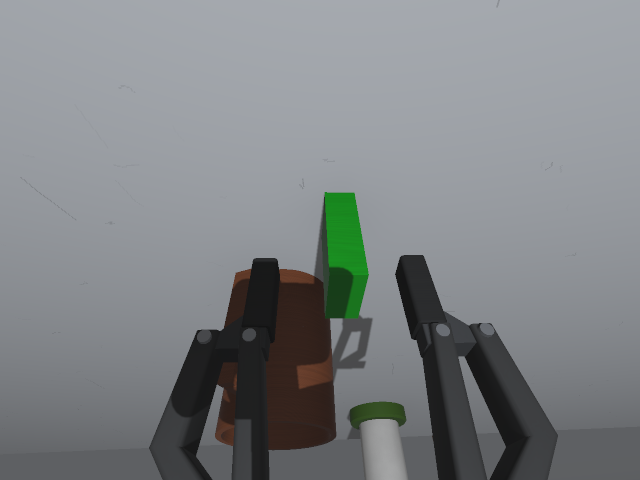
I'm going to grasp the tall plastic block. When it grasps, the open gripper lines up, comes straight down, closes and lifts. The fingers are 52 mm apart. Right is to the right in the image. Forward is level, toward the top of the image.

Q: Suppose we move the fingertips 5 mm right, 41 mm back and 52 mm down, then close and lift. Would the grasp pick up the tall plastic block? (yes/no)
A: yes

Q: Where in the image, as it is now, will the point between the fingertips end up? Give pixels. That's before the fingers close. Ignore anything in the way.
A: (337, 245)

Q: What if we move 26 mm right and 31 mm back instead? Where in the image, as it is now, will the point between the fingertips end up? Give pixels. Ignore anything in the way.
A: (386, 303)

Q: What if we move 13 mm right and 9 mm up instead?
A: (371, 283)

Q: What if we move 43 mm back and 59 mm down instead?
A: (329, 240)

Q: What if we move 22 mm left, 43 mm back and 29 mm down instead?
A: (295, 275)
